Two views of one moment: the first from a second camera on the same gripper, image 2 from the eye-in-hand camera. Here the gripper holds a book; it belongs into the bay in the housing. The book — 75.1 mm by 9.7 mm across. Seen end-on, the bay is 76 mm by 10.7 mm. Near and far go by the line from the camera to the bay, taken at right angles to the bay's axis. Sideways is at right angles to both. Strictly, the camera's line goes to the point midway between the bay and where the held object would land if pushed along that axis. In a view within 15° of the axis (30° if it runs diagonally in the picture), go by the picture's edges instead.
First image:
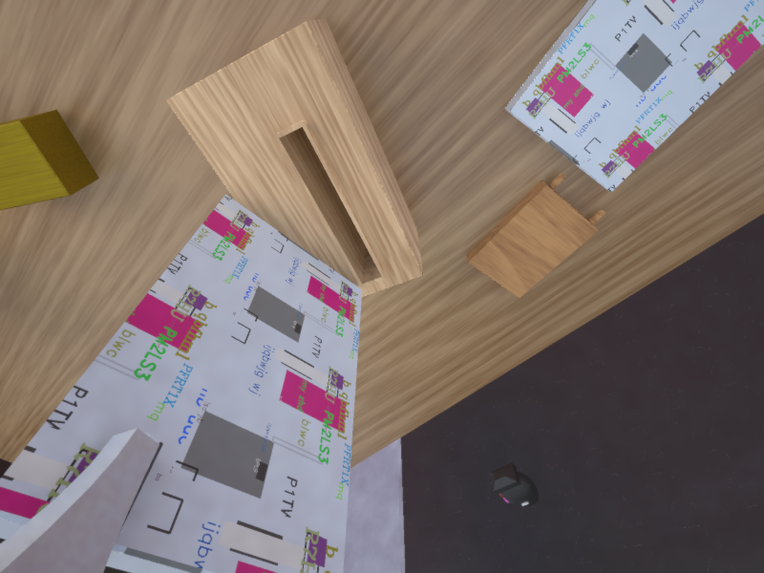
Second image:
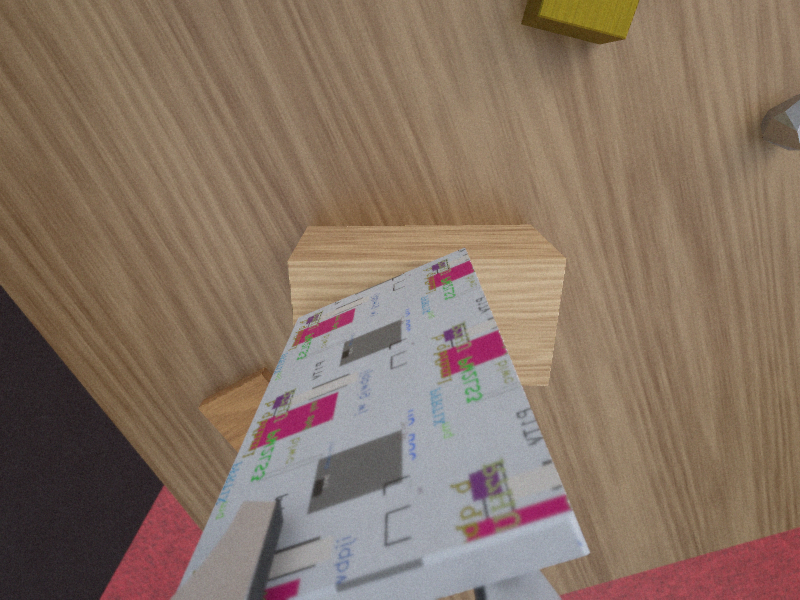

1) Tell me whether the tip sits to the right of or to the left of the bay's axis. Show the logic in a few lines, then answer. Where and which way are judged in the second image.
Tip at [384, 293], bay at [403, 347]
Gap along the axis ≈ 1.0 mm
Pushed straight in, it lands at [384, 292]
Its miss has a component of 18.4 px to the left
Scale that way ≈ 2.35 px/mm
Offset = 18.4 / 2.35 = 7.8 mm
Final answer: left
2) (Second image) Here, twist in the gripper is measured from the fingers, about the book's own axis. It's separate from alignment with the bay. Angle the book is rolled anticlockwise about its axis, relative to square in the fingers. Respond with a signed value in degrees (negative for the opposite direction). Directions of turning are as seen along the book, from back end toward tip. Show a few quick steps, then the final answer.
Across its tip, its midline runs from [304, 326] to [468, 257]
Square in the fingers, that would run from [294, 293] to [474, 292]
So it's rolled about 24° anticlockwise
Final answer: 24
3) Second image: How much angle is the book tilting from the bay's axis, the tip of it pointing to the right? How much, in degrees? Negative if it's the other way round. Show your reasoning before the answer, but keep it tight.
Tip at [384, 293]
50 mm back along its center line: [379, 355]
If it were straight, that would be at [382, 355]
The difference has a component of 3.6 px to the left
At about 3.16 px/mm, that's 3.6 / 3.16 = 1.1 mm
Its back end leans asin(1.1 / 50) = 1° that way, so its tip points to the right
Final answer: 1
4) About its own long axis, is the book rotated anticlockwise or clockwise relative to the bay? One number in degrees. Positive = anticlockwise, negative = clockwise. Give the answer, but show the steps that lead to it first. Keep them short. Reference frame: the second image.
Across its tip, its midline runs from [304, 326] to [468, 257]
Matched to the bay, that would run from [294, 293] to [474, 292]
So it's rolled about 24° anticlockwise
Final answer: 24
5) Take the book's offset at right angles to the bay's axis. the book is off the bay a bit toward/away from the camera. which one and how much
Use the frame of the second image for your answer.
toward, 26.5 mm
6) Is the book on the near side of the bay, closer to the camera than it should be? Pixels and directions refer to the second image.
Yes
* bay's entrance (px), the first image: [335, 214]
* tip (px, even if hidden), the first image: [293, 251]
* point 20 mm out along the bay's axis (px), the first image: [330, 235]
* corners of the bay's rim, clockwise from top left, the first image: [278, 138], [302, 126], [381, 276], [362, 284]
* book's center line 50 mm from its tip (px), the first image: [269, 322]
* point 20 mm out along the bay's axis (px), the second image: [405, 372]
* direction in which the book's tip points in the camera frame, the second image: [0.00, -0.40, 0.92]
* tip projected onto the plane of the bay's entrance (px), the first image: [294, 250]
